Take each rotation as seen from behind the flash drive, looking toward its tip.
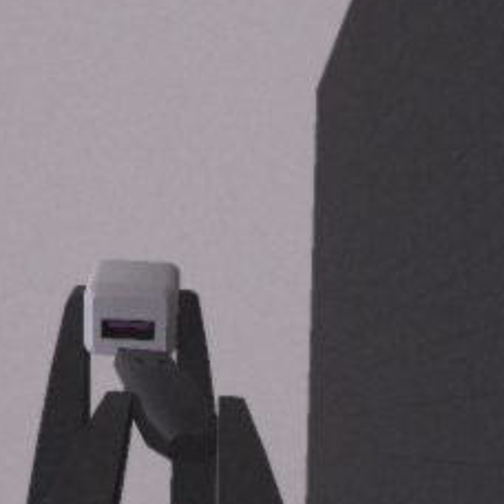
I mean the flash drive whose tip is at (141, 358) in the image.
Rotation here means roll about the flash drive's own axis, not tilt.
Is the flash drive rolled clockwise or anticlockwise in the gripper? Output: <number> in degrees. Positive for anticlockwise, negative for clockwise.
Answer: -14.5
